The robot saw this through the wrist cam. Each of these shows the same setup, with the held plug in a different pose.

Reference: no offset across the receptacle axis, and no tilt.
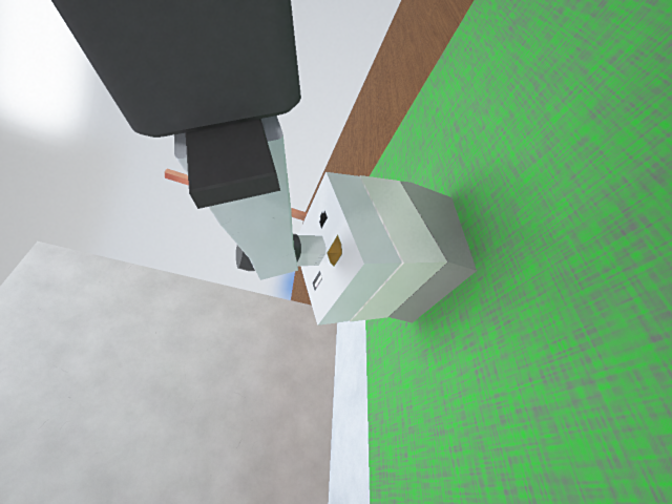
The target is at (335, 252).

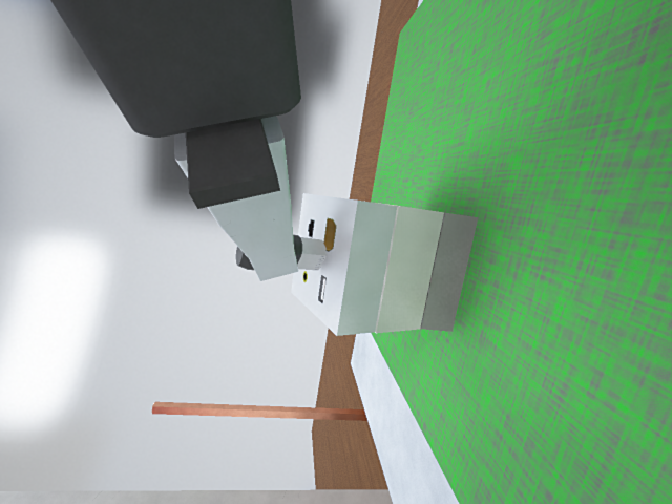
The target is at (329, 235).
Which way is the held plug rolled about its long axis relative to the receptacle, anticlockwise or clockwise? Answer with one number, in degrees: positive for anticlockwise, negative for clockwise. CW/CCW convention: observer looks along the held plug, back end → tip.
-30

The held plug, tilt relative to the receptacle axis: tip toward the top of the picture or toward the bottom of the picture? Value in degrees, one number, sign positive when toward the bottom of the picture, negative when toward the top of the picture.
3
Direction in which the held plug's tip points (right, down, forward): [0.86, 0.09, 0.50]

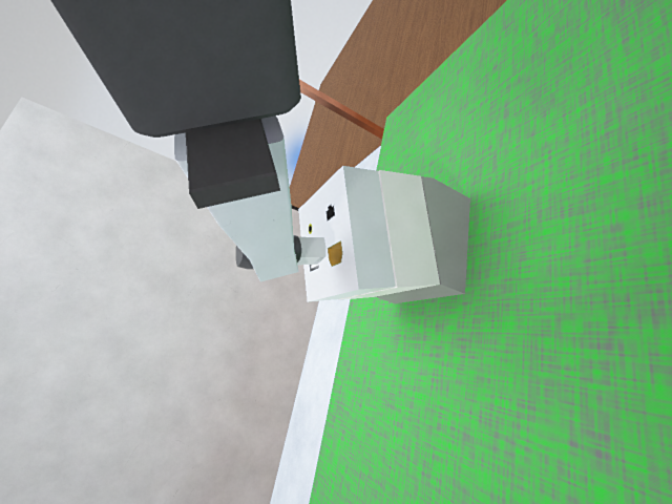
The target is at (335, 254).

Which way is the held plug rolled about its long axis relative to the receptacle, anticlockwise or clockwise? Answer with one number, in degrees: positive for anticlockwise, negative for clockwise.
10

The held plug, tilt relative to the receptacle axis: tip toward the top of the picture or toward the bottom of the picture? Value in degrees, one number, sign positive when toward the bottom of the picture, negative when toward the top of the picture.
0
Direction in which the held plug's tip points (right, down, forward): [0.88, -0.01, 0.47]
